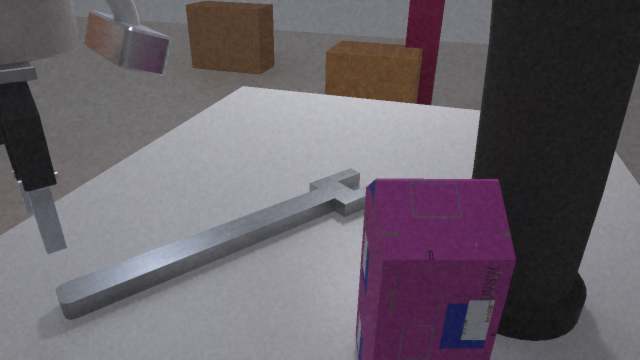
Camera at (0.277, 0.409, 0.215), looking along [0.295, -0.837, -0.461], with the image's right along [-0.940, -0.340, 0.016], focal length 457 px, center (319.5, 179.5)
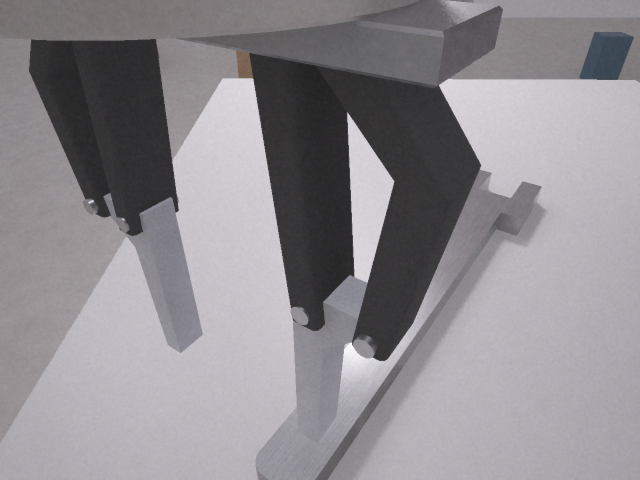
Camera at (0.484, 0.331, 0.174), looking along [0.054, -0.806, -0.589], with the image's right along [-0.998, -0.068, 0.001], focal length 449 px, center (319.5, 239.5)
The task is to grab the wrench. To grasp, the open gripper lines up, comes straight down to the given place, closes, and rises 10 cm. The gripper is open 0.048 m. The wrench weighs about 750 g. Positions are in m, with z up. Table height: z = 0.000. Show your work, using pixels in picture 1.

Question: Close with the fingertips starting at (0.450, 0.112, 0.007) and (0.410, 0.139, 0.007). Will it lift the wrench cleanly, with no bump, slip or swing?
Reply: Open fingertips: (244, 212) and (272, 238)
Their height above the table: 0.007 m
Way in: clear.
The fingers overlap it by 0.007 m from their tips.
Width at the pads: 0.022 m
Once gripped, the pads press on it head-on.
Weight: about 750 g
Center of mass: (259, 225), 0.000 m horizontally from the middle of where it's gripped
The pads can hold that.
Answer: Yes.
